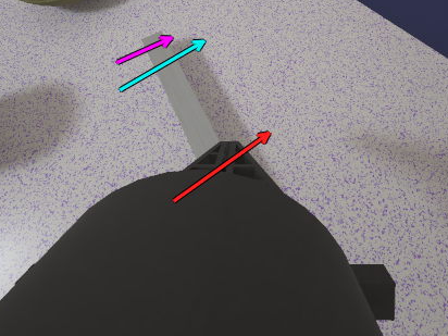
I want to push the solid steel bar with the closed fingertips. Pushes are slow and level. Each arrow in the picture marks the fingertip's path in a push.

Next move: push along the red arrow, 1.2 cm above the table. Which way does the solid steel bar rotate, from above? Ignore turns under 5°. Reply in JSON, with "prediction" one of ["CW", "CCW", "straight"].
{"prediction": "CCW"}
